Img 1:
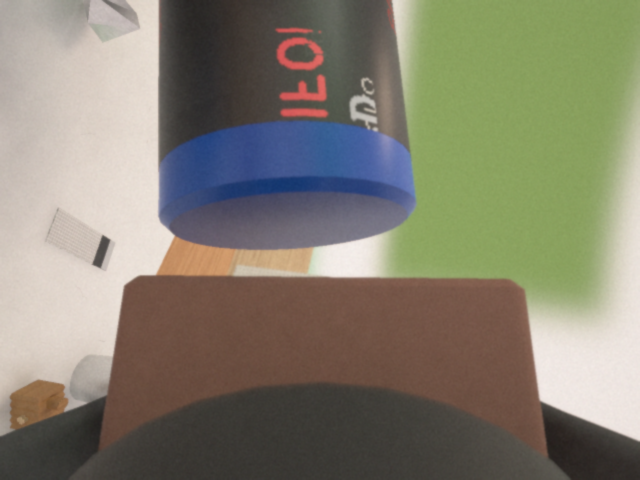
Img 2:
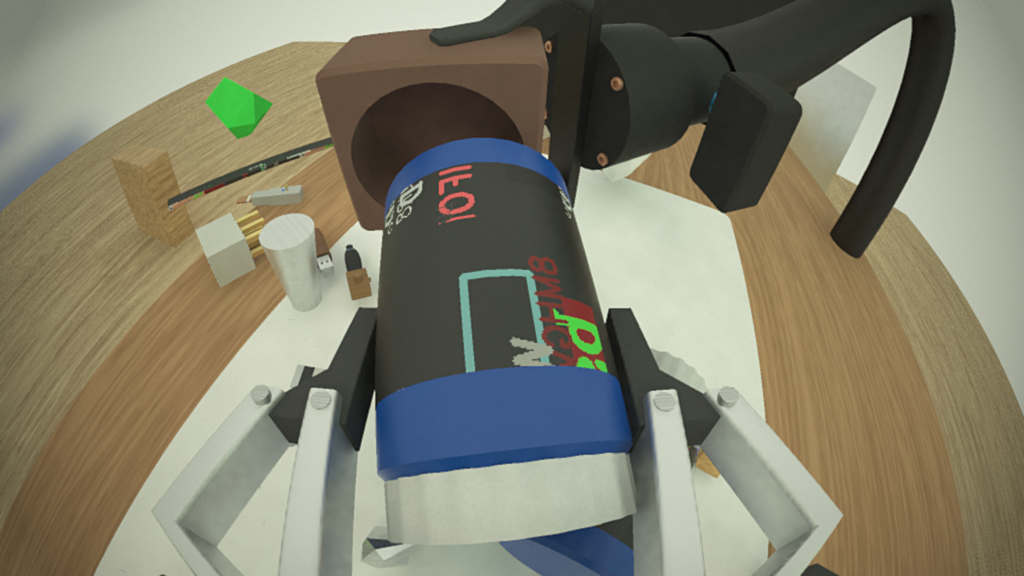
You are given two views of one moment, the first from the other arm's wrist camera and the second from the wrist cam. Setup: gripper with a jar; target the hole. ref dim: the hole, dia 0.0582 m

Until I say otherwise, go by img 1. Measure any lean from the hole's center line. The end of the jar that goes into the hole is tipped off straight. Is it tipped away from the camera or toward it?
away
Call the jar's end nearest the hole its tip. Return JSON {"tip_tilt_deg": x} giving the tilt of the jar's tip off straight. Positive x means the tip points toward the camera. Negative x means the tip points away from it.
{"tip_tilt_deg": -7}
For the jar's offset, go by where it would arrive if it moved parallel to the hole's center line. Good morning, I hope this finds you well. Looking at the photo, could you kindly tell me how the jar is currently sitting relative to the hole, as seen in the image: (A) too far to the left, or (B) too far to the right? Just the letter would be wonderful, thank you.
A
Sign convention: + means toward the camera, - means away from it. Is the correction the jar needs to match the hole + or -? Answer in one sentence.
The correction is -.
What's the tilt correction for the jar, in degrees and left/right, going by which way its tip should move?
5° left
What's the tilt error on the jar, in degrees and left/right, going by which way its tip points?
5° right
